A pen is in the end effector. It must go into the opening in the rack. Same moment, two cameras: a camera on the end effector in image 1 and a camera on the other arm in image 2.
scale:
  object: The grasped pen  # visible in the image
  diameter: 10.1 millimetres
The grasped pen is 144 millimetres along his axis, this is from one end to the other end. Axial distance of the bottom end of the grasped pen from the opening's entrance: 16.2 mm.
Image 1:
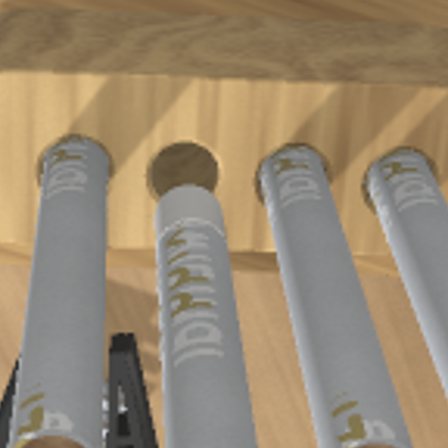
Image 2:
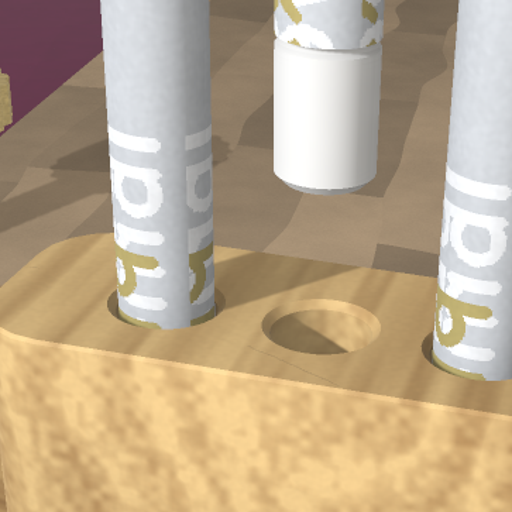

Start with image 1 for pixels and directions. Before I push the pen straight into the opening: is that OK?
Yes. It's lined up and straight, so push it straight in.
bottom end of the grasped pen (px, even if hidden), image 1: (188, 215)
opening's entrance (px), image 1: (185, 176)
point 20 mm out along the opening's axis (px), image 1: (190, 226)
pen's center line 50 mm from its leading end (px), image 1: (204, 376)
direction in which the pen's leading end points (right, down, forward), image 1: [-0.04, -0.53, 0.84]
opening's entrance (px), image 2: (321, 325)
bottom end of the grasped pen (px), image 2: (324, 179)
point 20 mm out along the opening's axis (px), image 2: (326, 143)
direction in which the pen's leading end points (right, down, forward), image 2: [-0.06, 0.86, 0.51]
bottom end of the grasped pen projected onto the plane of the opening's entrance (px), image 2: (320, 324)
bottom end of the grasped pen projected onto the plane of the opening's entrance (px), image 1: (184, 175)
